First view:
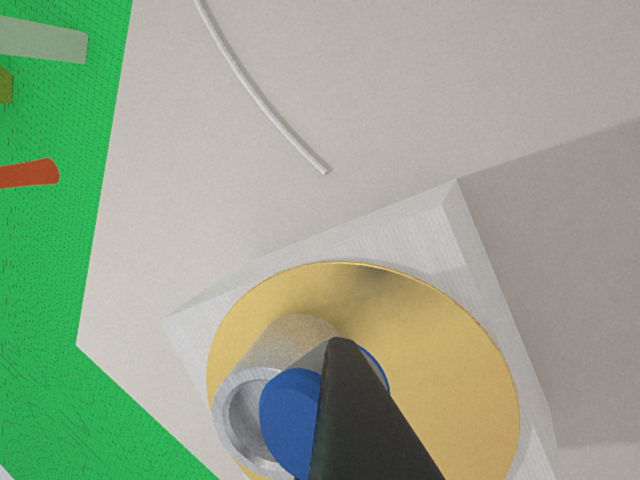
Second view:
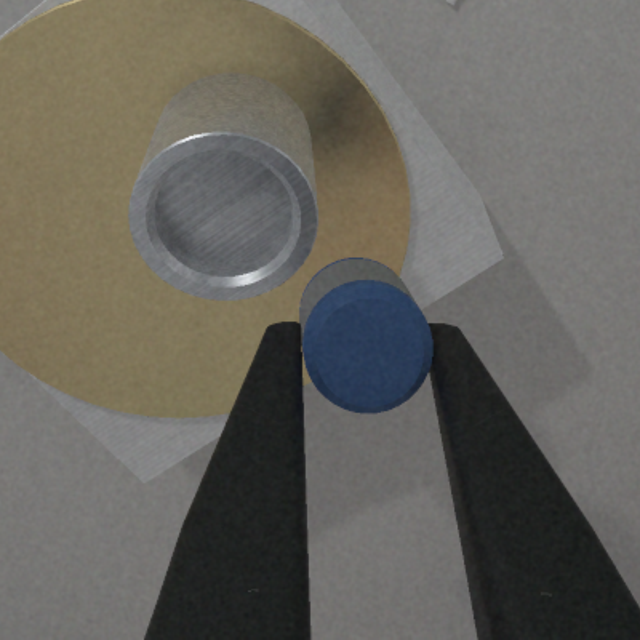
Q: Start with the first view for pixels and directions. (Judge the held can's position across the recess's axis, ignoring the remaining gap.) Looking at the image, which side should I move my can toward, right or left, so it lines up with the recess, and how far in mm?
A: Left, 14.8 mm
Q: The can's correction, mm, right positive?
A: -14.8 mm
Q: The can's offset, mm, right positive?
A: 14.8 mm
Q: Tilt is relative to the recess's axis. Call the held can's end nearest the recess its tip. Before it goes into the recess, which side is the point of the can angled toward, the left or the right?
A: It's angled toward the right.
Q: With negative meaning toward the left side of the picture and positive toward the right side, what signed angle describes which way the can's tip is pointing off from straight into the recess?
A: +18.4°
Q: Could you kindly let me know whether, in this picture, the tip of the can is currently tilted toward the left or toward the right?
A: The tip is tilted toward the right.
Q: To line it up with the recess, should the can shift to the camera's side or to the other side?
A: the other side
